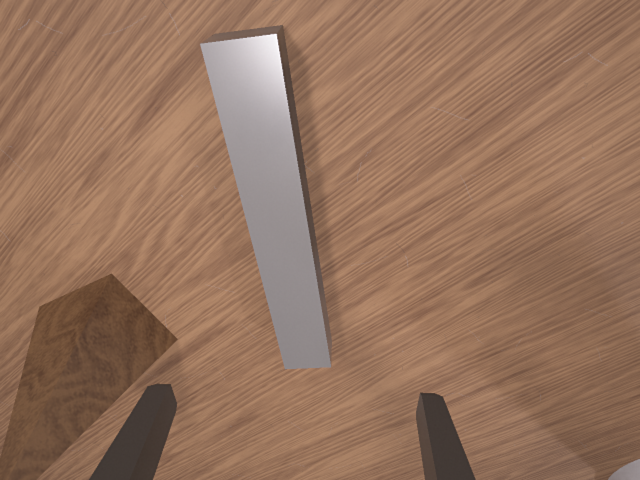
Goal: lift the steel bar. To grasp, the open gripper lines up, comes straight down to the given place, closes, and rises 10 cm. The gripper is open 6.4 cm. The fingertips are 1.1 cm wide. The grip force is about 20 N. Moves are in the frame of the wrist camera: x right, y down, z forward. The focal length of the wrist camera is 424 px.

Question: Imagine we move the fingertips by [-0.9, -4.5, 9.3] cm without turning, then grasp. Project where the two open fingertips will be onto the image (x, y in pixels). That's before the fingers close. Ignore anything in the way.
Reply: [220, 231] and [353, 233]

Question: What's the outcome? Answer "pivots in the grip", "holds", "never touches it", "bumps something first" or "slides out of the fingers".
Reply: holds

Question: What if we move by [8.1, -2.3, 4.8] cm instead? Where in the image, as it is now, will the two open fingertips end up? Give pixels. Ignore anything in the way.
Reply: [432, 286] and [606, 291]

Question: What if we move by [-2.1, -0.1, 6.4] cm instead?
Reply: [175, 334] and [329, 339]

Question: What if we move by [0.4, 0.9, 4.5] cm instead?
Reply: [227, 374] and [400, 380]

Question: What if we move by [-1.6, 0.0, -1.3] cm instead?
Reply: [86, 414] and [361, 424]

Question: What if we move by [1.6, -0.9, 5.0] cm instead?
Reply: [261, 322] and [430, 326]

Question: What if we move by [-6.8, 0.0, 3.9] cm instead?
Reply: [19, 354] and [197, 360]

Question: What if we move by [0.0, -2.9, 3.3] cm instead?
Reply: [207, 275] and [395, 280]

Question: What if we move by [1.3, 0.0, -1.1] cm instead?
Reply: [213, 410] and [485, 420]
